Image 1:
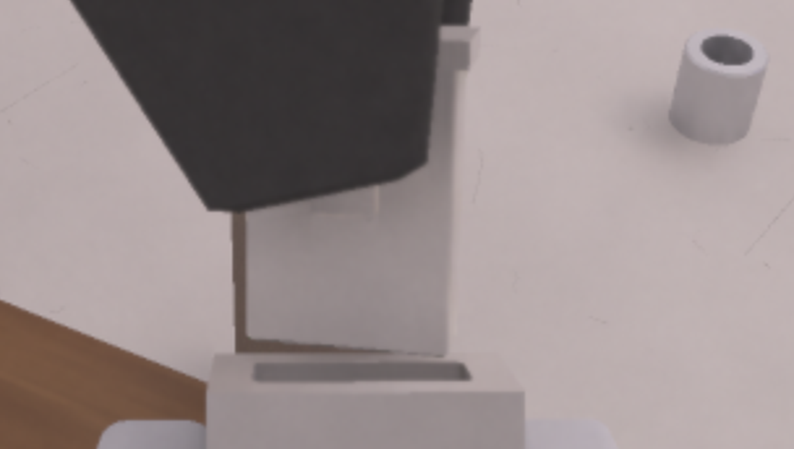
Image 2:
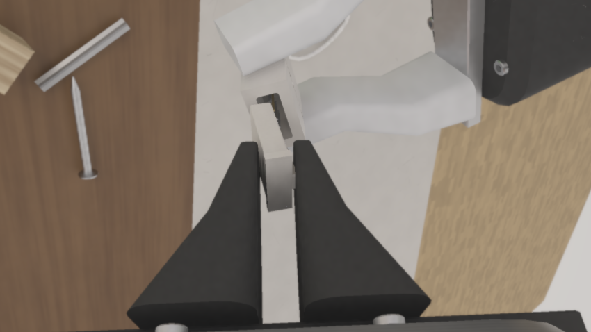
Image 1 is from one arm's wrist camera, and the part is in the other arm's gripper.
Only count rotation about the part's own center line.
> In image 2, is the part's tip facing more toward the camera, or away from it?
away

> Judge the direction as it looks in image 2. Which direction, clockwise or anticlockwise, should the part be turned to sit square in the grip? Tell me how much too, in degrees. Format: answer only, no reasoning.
0.2° clockwise

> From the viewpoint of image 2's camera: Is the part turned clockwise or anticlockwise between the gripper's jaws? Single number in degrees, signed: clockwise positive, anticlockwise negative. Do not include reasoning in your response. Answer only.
-0.2
